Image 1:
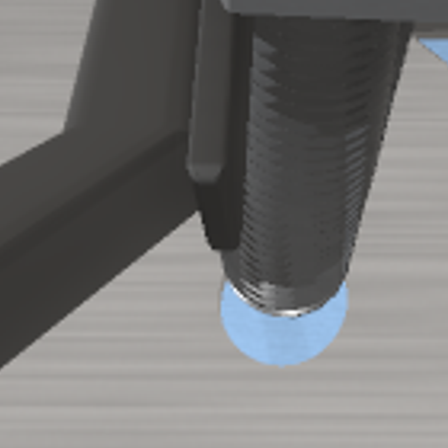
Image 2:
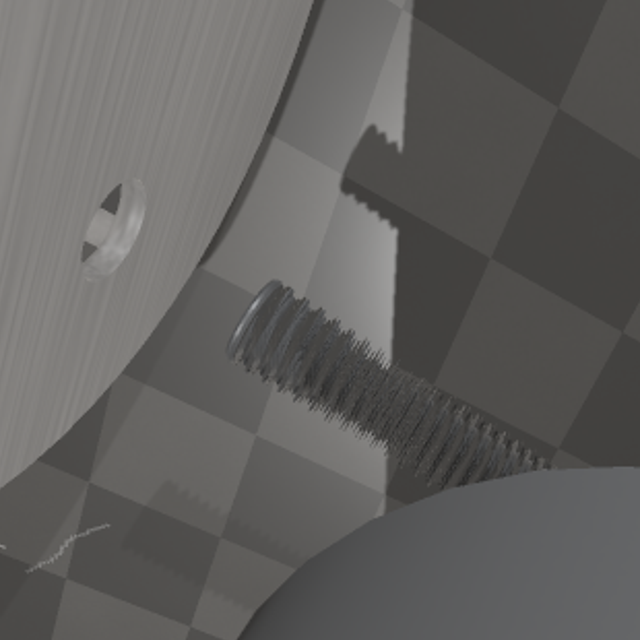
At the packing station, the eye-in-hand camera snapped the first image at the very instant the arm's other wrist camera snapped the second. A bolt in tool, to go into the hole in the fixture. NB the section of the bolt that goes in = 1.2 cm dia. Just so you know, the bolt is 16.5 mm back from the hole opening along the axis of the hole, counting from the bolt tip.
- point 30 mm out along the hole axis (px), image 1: (267, 184)
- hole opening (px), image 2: (114, 231)
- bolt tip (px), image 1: (285, 249)
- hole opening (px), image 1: (283, 295)
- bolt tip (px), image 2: (250, 318)
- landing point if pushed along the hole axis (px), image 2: (108, 240)
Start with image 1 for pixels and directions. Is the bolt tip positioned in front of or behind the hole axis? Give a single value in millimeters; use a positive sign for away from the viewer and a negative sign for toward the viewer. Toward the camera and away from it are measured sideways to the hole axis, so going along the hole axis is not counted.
-1.0
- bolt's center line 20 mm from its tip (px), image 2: (399, 413)
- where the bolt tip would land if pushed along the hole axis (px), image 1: (292, 304)
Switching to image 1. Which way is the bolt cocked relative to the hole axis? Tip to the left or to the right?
left
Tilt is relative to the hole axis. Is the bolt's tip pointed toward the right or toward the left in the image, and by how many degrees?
Toward the left, 5°
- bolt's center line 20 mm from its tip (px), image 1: (297, 163)
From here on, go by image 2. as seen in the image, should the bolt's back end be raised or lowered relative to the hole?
it should be raised.
